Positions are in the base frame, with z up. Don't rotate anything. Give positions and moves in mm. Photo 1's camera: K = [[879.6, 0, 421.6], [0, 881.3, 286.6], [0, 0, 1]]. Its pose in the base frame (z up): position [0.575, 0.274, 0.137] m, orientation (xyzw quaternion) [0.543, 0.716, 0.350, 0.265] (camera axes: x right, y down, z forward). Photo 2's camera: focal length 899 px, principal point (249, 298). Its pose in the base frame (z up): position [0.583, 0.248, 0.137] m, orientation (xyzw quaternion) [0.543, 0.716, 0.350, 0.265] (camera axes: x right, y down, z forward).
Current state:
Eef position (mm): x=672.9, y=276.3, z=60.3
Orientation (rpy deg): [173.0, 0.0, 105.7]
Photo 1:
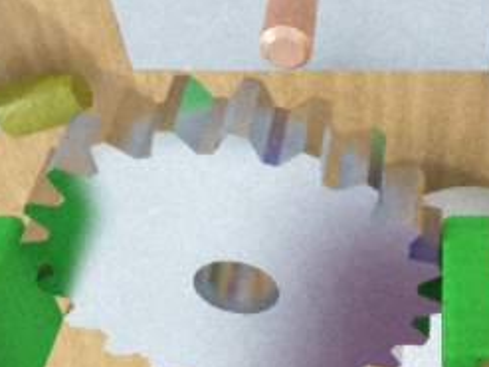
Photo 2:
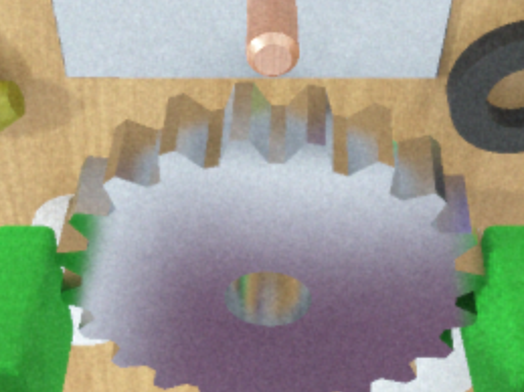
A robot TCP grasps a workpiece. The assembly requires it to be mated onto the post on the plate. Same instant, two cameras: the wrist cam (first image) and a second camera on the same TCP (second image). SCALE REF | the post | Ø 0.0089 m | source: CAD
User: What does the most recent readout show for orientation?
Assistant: [173.0, 0.0, 105.7]
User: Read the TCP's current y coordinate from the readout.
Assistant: 276.3
